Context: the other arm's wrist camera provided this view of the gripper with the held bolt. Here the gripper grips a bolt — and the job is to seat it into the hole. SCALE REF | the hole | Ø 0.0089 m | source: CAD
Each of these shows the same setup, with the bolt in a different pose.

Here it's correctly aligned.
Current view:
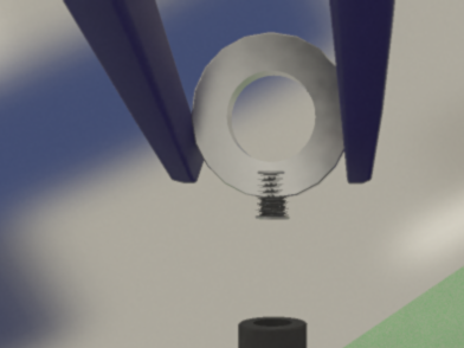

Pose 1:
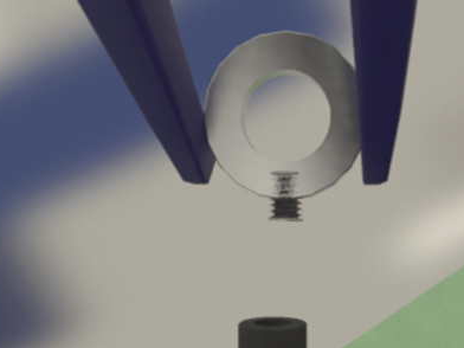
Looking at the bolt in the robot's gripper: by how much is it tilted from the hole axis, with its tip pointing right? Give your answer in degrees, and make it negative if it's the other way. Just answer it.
0
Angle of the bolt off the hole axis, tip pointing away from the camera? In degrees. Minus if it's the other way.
-2
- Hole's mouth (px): (272, 322)
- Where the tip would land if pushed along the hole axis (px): (285, 325)
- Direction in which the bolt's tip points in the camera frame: [-0.01, 0.99, 0.10]

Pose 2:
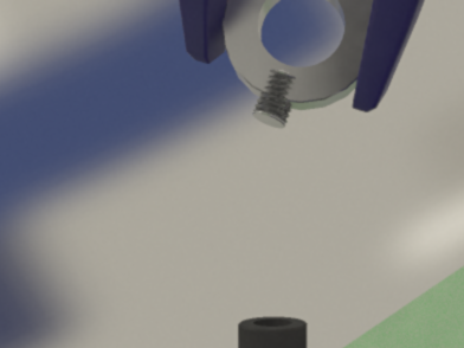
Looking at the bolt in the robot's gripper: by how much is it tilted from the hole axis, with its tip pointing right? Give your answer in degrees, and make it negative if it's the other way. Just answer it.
-20
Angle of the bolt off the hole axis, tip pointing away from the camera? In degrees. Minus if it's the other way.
-8
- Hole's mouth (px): (272, 322)
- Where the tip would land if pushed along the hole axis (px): (269, 321)
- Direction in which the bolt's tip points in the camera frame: [-0.34, 0.94, -0.04]

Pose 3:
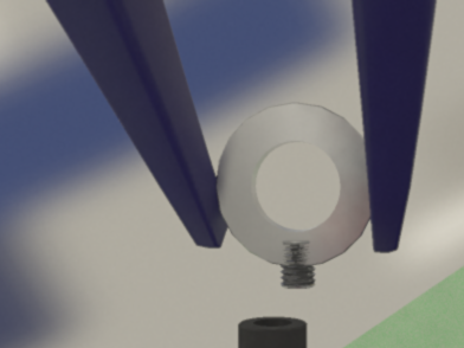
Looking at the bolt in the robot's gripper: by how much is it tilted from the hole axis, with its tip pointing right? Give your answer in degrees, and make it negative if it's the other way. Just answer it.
1
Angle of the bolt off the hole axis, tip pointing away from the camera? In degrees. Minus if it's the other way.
3
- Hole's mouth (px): (272, 322)
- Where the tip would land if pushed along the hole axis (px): (298, 324)
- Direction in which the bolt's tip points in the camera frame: [0.00, 0.98, 0.18]
